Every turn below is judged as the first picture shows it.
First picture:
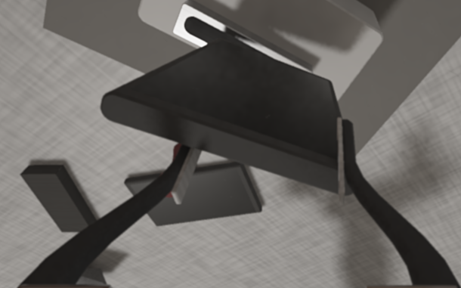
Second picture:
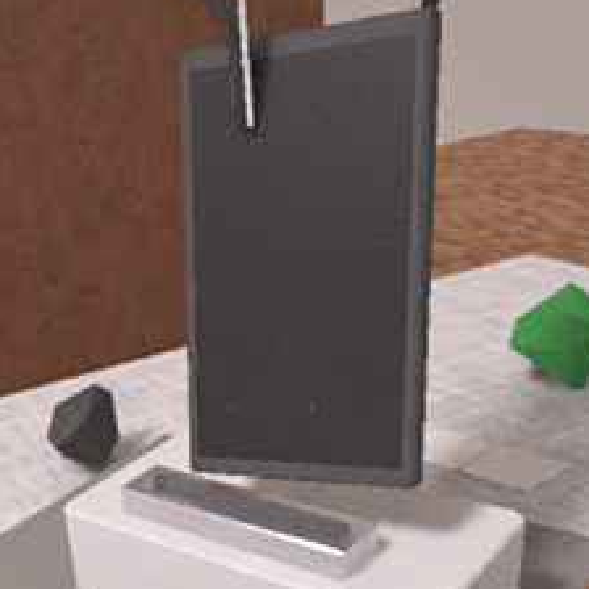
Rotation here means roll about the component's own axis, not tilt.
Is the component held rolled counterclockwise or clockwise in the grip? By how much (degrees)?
clockwise, 21.8°
